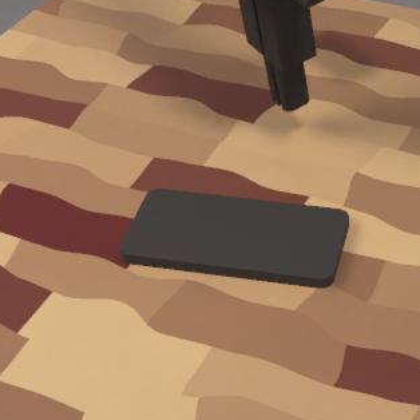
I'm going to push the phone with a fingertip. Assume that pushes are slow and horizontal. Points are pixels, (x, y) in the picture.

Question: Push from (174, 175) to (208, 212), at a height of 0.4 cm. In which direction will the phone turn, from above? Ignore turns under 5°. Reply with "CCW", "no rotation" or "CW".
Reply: CCW
